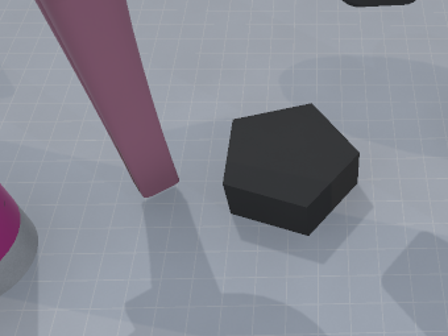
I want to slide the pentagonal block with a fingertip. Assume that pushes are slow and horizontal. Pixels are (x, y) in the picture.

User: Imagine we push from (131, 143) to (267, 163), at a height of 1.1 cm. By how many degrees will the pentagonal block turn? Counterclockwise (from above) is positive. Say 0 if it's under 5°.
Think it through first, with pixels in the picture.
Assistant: In the picture, it goes mostly right.
The center of mass is at (288, 167).
The push's line passes through the center of mass.
Pushing right, through the center of mass, slides it with almost no turn.
Answer: 0
